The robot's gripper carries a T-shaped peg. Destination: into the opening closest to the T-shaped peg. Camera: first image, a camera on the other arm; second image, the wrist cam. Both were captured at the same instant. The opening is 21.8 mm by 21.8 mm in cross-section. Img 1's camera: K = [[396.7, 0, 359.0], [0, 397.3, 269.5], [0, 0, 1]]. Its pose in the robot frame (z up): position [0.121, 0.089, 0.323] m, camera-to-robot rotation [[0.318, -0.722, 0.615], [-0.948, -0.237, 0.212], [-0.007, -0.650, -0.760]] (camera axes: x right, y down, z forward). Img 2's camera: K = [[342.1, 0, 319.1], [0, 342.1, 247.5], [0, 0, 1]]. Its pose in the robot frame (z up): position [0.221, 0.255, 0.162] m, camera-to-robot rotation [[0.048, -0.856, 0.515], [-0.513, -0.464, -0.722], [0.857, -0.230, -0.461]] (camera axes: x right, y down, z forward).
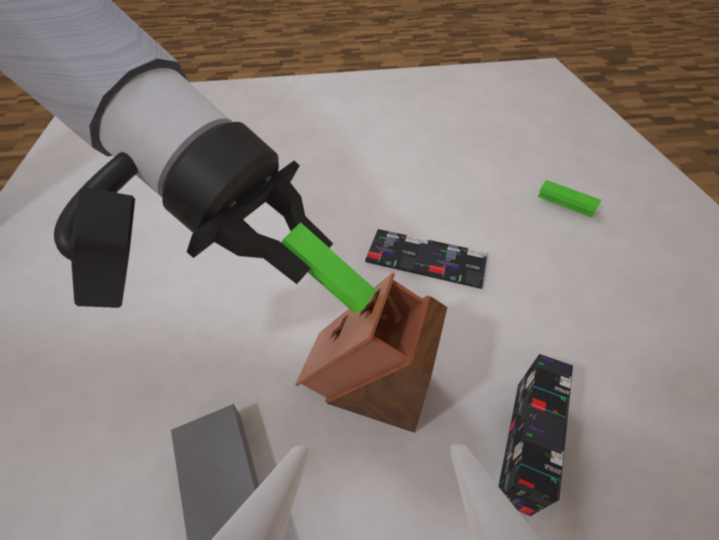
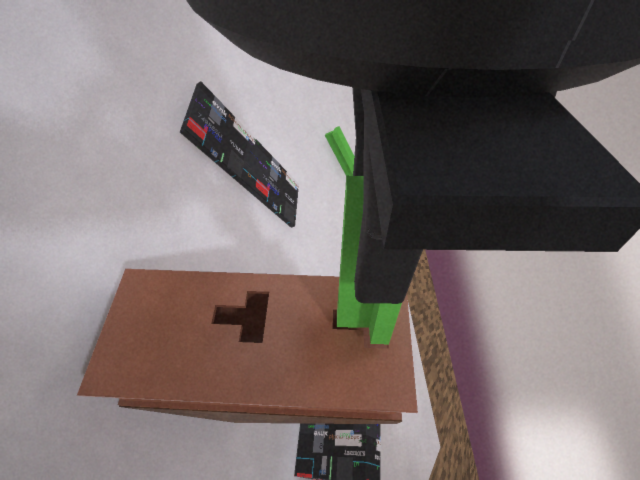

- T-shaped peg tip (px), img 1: [363, 305]
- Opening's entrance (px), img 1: [368, 306]
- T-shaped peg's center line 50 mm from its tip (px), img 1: [305, 254]
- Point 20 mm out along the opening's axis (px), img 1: [343, 290]
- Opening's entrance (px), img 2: [359, 320]
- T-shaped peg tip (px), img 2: [361, 321]
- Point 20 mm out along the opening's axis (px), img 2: [364, 301]
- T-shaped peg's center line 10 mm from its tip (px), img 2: [363, 307]
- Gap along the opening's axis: 4.1 mm
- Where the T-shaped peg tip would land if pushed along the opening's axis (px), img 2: [360, 324]
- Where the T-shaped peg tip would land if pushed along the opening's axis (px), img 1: [368, 308]
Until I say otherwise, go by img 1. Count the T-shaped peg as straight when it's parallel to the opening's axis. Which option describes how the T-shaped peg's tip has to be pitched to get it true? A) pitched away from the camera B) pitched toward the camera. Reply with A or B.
A
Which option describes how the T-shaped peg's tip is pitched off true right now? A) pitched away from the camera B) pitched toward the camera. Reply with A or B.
B
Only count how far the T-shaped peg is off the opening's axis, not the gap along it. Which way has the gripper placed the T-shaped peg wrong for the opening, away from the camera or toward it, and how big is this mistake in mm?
Toward the camera, 1.2 mm.
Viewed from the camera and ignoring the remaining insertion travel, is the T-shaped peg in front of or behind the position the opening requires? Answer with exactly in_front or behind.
in_front
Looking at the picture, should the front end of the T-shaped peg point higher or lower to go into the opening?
higher
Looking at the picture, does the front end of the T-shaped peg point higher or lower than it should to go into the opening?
lower
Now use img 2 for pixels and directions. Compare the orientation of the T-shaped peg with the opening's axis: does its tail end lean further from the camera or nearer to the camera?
Further
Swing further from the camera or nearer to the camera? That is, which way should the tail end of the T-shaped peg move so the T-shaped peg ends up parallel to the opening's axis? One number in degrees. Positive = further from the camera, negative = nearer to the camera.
-11
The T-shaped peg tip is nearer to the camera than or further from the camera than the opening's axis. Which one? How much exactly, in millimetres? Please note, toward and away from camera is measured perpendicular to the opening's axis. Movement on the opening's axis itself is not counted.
Nearer, 1.6 mm
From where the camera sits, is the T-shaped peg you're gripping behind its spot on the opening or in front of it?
In front
